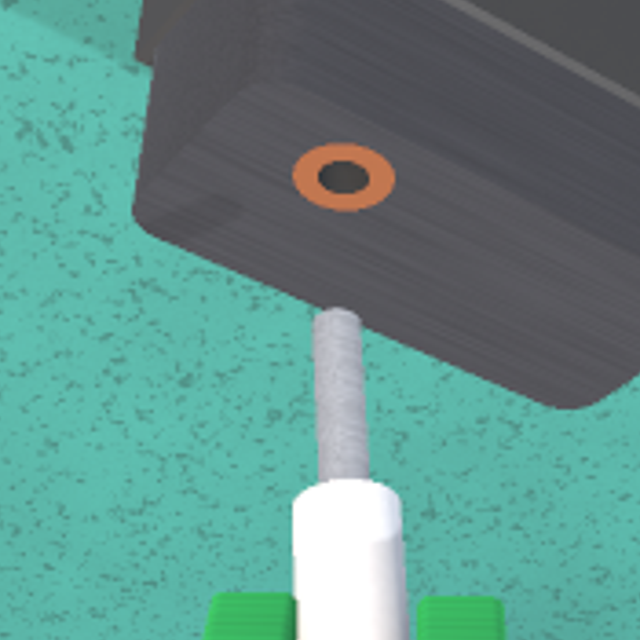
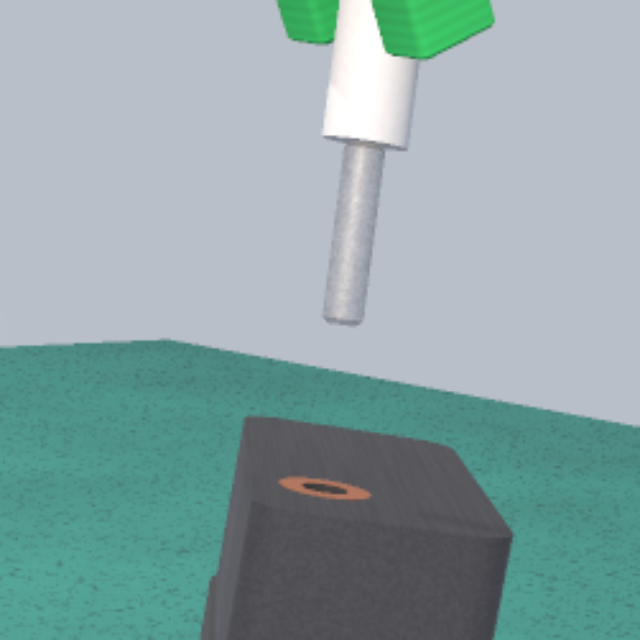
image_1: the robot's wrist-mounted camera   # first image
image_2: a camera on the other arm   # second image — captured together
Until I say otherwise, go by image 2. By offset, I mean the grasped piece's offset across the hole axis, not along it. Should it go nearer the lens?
No
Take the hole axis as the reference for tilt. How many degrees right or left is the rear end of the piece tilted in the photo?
3° left.
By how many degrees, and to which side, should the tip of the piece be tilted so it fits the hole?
3° to the left
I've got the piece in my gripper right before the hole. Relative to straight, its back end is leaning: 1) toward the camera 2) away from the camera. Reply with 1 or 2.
2
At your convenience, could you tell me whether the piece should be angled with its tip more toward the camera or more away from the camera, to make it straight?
Away
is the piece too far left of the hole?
yes
